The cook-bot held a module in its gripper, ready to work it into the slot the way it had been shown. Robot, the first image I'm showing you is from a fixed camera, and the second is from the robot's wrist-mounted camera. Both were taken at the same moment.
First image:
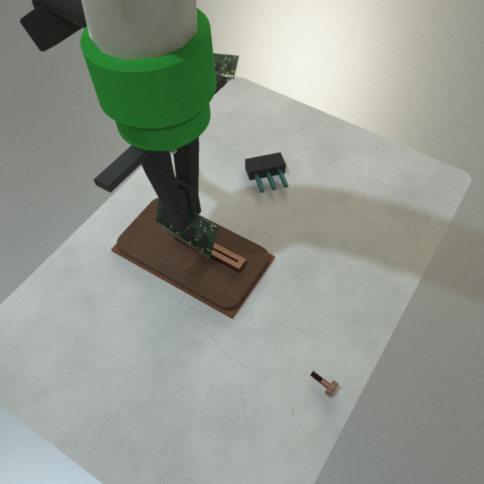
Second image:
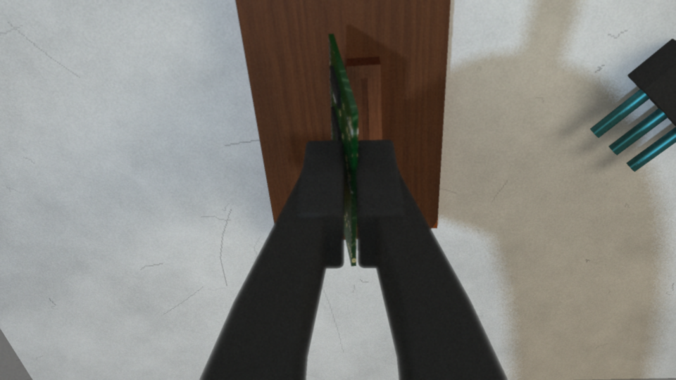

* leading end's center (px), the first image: (182, 240)
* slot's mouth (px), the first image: (209, 246)
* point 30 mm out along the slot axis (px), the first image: (208, 226)
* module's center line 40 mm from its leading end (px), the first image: (188, 210)
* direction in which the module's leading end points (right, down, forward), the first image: [-0.19, 0.61, 0.77]
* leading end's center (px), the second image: (332, 114)
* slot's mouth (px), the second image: (366, 152)
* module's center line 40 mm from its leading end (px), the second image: (353, 194)
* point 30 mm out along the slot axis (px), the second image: (370, 202)
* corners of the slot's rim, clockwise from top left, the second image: (360, 79), (367, 78), (372, 214), (366, 214)
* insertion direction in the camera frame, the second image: [0.01, -0.58, 0.81]
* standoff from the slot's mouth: 7 mm
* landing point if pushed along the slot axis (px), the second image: (333, 105)
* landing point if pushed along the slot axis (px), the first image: (183, 245)
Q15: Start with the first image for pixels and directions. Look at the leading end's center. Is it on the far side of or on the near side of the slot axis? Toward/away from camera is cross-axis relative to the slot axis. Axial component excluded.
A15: far side
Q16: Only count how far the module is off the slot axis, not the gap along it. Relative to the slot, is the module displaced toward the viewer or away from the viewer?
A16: Away from the viewer
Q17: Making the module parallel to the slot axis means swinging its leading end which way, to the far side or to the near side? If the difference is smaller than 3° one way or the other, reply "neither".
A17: neither
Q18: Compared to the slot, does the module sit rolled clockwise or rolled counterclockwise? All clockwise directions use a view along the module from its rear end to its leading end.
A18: clockwise
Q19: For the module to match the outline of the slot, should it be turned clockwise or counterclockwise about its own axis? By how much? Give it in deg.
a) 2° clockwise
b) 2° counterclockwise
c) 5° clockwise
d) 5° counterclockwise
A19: b
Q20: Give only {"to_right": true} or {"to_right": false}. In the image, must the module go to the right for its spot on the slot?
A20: {"to_right": true}
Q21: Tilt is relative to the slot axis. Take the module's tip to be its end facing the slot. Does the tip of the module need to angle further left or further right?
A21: Further right
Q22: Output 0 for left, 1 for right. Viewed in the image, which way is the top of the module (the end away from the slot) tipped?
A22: 1
